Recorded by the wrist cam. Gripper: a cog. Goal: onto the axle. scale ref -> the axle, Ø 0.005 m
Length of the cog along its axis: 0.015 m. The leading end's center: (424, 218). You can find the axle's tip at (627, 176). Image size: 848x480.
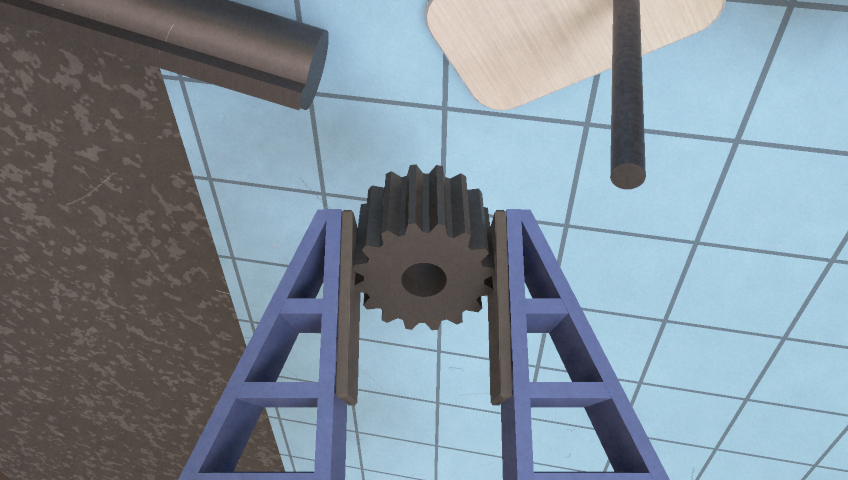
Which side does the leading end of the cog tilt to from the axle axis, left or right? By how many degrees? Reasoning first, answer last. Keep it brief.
Leading end at (424, 218)
10 mm back along its center line: (424, 258)
If it were straight, that would be at (411, 264)
The difference has a component of 12.1 px right
At about 6.55 px/mm, that's 12.1 / 6.55 = 1.8 mm
Its tail end leans asin(1.8 / 10) = 10° that way, so its leading end points left
Final answer: 10° left
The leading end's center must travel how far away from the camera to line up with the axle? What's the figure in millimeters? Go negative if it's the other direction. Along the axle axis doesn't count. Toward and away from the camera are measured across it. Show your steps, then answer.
Leading end at (424, 218), axle at (627, 176)
Gap along the axis ≈ 2.6 mm
Pushed straight on, it lands at (426, 207)
Its miss has a component of 56.7 px farther from the camera
Scale that way ≈ 4.78 px/mm
Offset = 56.7 / 4.78 = 11.9 mm
Final answer: -11.9
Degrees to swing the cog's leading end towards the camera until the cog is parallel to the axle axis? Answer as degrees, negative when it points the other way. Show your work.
If it were straight, the cog would be seen about 46° from end-on
It's seen about 37° from end-on
Its tail end leans 46 - 37 = 9° closer to the camera, so its leading end points farther from the camera
Final answer: 9
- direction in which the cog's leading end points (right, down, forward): [0.00, -0.62, 0.78]
